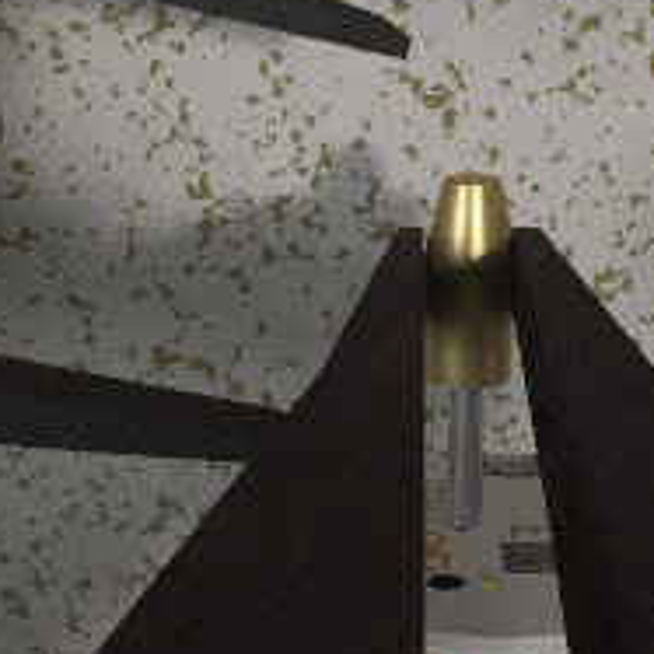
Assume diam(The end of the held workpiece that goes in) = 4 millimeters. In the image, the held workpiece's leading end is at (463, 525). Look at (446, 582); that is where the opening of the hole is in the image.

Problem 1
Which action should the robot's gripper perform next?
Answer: Shift the held workpiece 1.9 mm to the left and 0.9 mm away from the viewer. Then slide it straight in.

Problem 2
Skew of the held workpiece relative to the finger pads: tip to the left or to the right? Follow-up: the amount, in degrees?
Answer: Left, 1°

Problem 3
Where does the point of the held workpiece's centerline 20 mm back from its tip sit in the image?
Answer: (467, 357)

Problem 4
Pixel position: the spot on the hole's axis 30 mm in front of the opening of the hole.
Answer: (447, 332)

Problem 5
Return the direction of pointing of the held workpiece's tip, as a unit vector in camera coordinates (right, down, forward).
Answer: [-0.02, 0.98, 0.18]

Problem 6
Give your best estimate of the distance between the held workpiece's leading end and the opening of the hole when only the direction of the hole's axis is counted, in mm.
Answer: 7.6 mm

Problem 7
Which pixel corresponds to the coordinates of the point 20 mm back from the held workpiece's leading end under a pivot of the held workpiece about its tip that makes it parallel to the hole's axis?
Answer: (464, 356)
